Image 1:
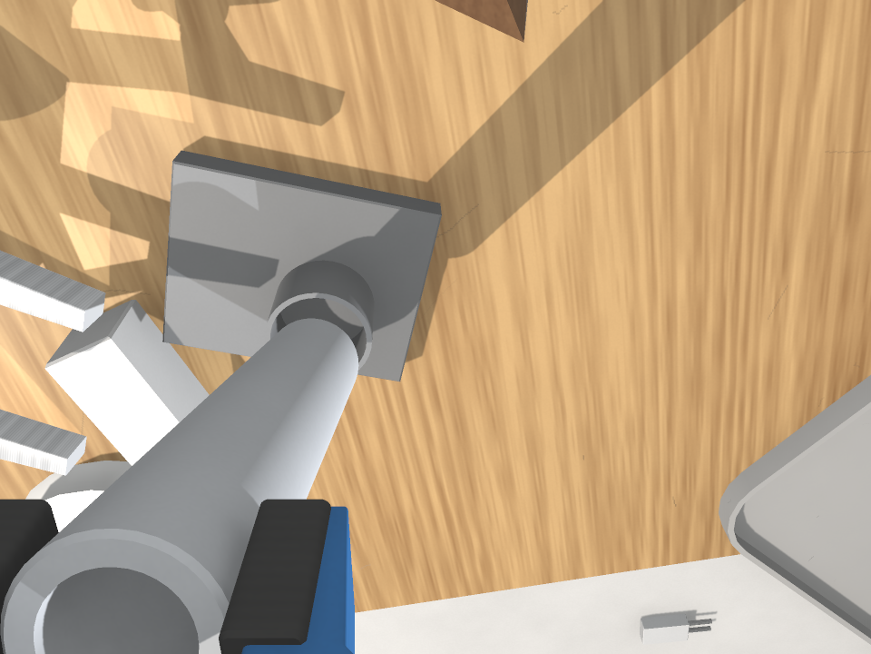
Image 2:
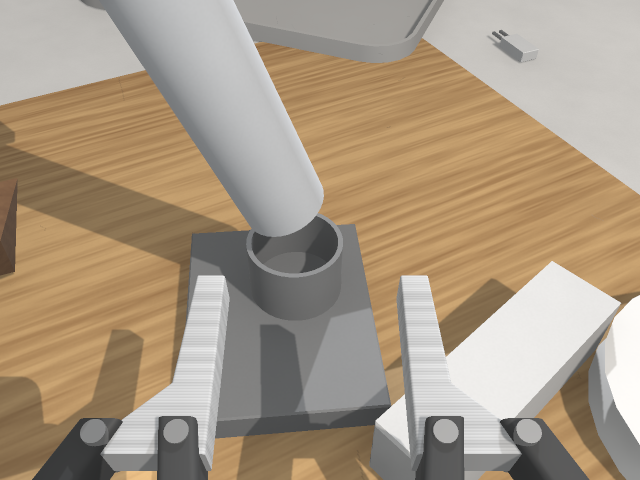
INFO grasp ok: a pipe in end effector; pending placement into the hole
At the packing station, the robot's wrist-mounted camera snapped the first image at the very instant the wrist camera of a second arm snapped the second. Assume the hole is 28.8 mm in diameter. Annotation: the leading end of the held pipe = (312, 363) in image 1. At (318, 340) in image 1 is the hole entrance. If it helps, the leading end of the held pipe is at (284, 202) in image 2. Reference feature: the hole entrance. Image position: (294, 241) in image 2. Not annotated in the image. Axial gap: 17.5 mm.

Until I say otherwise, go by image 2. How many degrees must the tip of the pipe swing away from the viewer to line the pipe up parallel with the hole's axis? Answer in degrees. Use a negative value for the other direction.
-8
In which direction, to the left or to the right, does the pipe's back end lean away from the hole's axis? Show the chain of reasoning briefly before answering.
Tip at (284, 202)
50 mm back along its center line: (214, 79)
If it were straight, that would be at (278, 54)
The difference has a component of 64.5 px to the left
At about 4.0 px/mm, that's 64.5 / 4.0 = 16.1 mm
Its back end leans asin(16.1 / 50) = 19° that way, so its tip points to the right
Final answer: left
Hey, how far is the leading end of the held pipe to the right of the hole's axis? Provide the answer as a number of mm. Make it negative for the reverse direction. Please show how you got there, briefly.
Tip at (284, 202), hole at (294, 241)
Gap along the axis ≈ 17.5 mm
Pushed straight in, it lands at (285, 242)
Its miss has a component of 8.9 px to the left
Scale that way ≈ 3.03 px/mm
Offset = 8.9 / 3.03 = 2.9 mm
Final answer: -2.9
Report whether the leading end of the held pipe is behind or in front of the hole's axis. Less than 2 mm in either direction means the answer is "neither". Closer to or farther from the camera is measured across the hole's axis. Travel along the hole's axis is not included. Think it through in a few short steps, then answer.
Image 2: tip at (284, 202), hole at (294, 241)
Image 1: tip at (312, 363), hole at (318, 340)
Let g be the gap along the axis, d the offset away from image 2's camera, and s the offset to the right in image 2
s ≈ -2.9 mm
In image 2 it looks 12.0 mm out along the axis: 0.71 g + 0.7 d + 0.01 s = 12.0
In image 1 it looks -0.5 mm across the axis (right is positive): 1.0 d - 0.03 s = -0.5
Solving: g = 17.5 mm, d = -0.6 mm
Final answer: neither
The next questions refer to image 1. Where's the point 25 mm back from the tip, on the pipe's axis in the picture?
(296, 387)
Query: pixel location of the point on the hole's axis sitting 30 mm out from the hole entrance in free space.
(307, 399)
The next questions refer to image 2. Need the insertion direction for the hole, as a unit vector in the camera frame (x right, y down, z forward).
[-0.01, 0.71, 0.70]
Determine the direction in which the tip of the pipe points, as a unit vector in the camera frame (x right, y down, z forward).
[0.31, 0.57, 0.76]
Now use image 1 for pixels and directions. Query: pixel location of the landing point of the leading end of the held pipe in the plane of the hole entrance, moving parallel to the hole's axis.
(318, 331)
